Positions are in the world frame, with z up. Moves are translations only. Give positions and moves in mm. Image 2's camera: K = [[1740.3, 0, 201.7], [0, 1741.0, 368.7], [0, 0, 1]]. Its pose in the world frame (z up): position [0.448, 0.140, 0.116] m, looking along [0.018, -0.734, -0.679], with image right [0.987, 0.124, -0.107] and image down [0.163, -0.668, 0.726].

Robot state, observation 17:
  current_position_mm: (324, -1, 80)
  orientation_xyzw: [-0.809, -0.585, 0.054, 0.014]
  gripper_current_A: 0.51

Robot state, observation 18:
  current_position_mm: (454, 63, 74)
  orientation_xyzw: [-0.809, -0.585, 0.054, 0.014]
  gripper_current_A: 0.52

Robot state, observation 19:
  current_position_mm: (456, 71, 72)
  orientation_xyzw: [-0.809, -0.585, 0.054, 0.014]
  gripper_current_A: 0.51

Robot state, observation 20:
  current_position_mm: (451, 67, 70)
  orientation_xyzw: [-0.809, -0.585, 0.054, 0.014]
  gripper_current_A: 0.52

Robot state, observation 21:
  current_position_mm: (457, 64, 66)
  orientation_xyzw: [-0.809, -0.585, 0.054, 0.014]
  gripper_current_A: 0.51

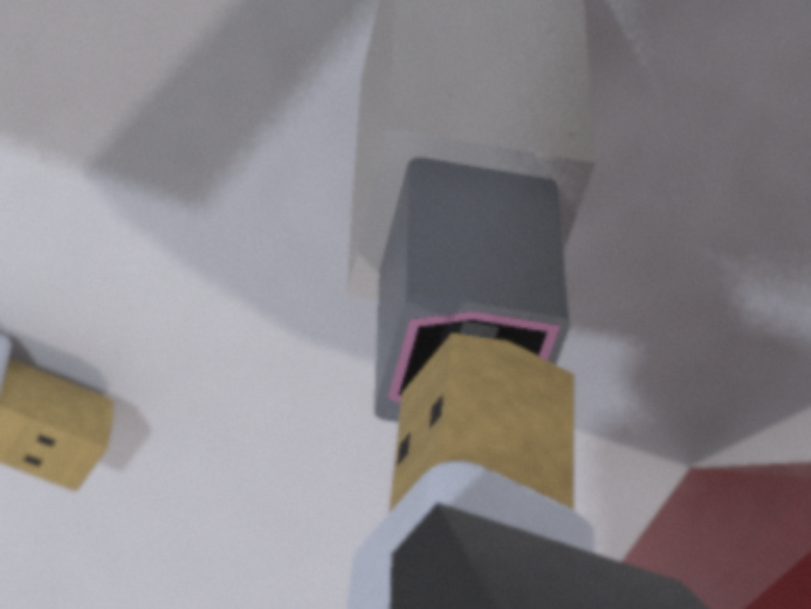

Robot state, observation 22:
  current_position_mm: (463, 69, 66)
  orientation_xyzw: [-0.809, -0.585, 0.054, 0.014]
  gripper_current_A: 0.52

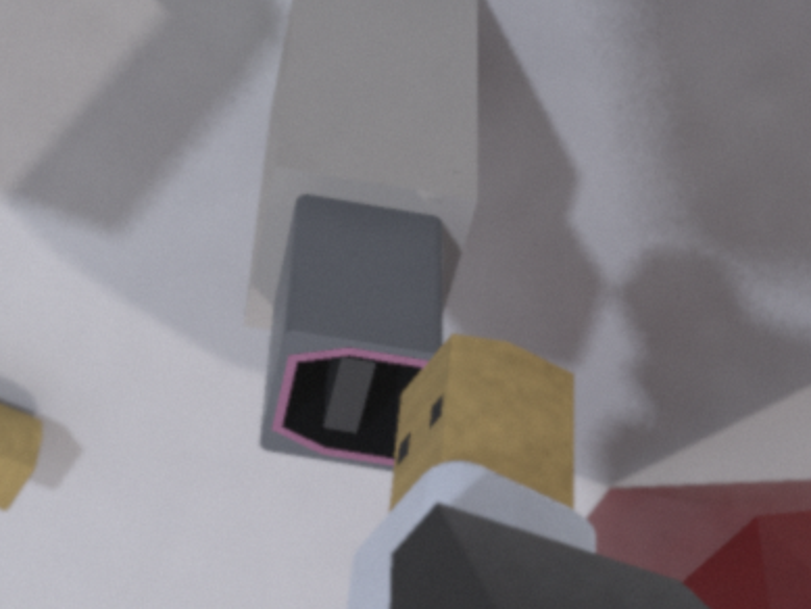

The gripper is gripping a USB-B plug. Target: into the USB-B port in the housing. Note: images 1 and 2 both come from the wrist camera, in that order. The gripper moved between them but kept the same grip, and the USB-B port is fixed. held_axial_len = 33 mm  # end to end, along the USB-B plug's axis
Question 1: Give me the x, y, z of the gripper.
(463, 69, 66)
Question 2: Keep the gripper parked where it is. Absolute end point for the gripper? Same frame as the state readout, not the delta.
(463, 69, 66)
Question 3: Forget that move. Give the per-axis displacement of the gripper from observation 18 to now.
(9, 6, -8)
